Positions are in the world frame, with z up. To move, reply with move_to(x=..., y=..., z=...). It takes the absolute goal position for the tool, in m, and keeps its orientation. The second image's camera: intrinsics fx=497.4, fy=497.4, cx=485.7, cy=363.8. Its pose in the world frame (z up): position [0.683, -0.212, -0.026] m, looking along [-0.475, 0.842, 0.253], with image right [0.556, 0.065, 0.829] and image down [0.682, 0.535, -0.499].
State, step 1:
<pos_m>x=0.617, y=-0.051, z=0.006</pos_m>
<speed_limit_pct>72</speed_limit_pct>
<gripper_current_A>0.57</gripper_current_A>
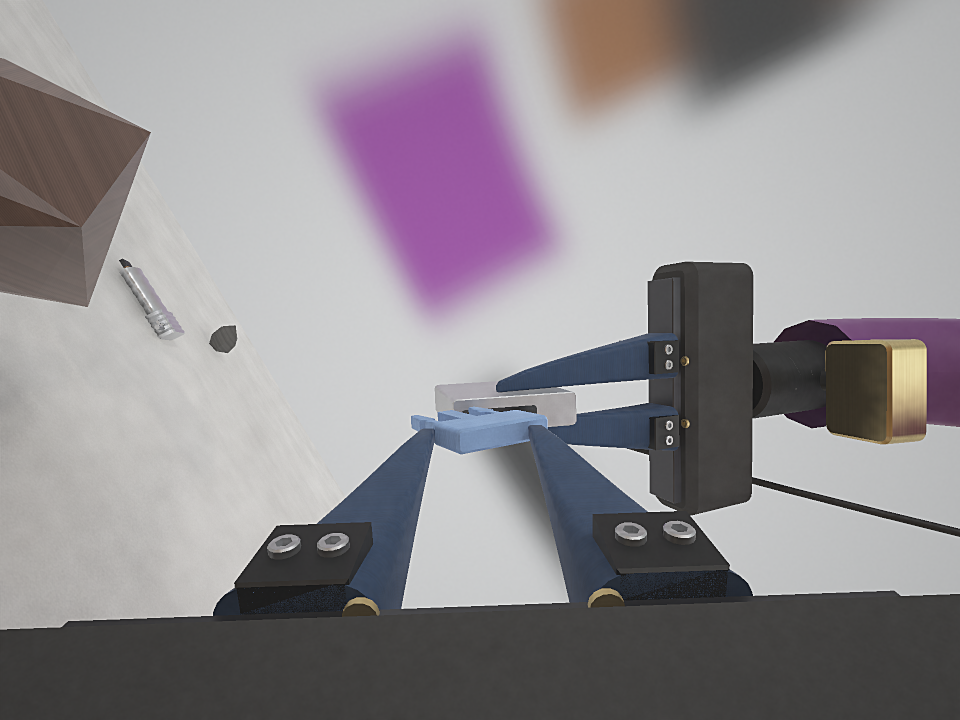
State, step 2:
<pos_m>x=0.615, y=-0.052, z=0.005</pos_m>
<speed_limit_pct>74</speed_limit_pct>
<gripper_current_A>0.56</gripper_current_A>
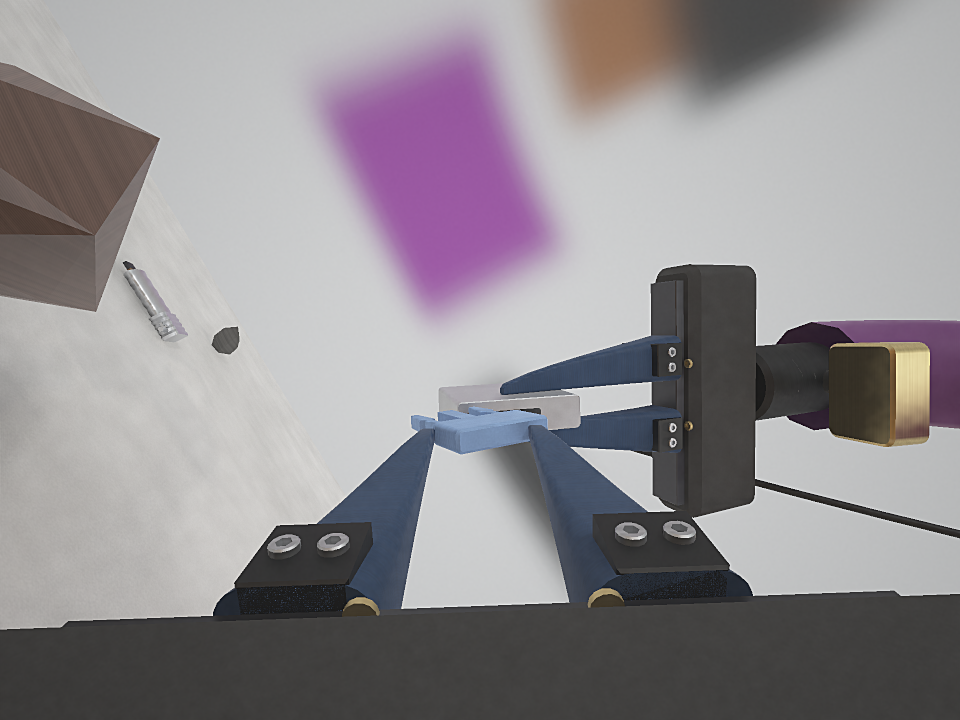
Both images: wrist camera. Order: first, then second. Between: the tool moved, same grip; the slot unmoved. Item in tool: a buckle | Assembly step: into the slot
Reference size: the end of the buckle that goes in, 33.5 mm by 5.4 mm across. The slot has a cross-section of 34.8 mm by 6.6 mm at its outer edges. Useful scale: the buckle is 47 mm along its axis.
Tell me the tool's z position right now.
0.005 m

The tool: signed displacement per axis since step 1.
x=-0.002, y=-0.001, z=-0.001
